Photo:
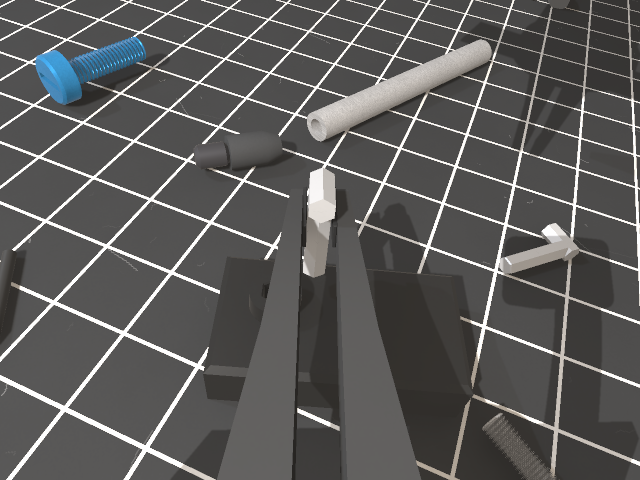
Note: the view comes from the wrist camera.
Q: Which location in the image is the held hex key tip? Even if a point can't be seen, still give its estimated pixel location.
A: (313, 270)
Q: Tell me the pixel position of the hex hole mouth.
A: (275, 290)
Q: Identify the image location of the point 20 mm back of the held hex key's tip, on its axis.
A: (318, 217)
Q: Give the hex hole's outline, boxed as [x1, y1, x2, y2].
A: [263, 280, 287, 301]
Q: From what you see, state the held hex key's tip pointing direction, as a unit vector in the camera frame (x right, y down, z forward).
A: [-0.08, 0.76, 0.64]
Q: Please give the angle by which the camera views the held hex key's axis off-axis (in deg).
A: 46.4
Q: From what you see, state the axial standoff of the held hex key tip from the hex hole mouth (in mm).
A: 2
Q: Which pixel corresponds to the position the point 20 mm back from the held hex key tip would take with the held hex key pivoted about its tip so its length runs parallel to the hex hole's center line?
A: (319, 225)
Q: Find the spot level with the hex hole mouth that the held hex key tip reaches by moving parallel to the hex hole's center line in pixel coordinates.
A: (313, 273)
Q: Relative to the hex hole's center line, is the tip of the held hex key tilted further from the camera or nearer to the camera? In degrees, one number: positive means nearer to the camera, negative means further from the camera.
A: 8.9
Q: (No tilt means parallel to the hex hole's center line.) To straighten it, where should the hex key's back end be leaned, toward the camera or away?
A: It should be leaned toward the camera.
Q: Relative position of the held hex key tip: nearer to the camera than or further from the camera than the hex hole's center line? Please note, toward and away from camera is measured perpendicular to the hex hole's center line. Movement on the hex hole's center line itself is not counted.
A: Further
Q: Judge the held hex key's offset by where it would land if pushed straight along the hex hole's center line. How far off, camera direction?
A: 8 mm too far from the camera.
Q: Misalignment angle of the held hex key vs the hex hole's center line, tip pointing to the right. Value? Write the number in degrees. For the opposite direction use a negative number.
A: 1.2
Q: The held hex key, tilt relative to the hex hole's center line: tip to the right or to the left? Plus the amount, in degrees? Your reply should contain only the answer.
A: 1.2 deg right
